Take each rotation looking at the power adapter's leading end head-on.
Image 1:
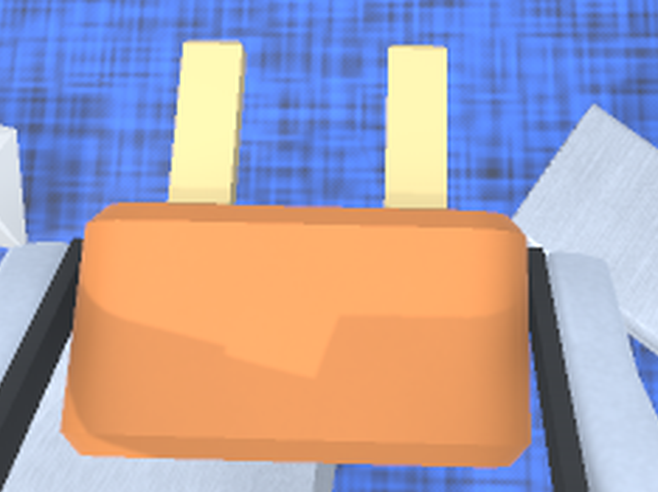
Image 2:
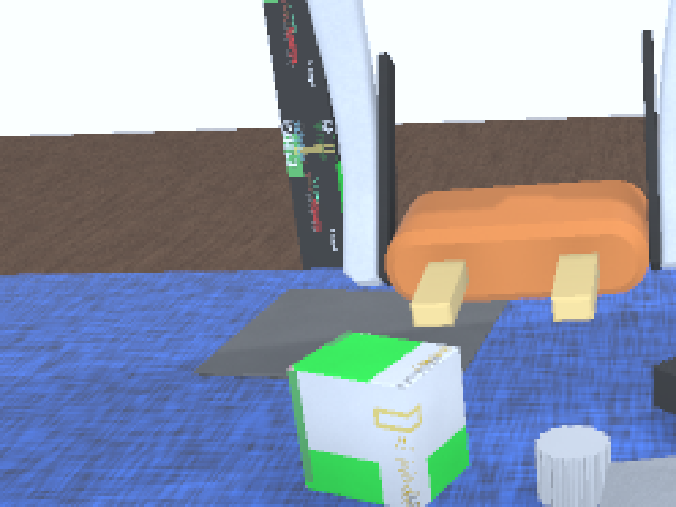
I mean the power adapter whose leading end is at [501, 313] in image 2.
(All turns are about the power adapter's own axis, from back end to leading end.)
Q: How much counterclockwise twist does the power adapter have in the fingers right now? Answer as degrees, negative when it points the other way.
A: 0
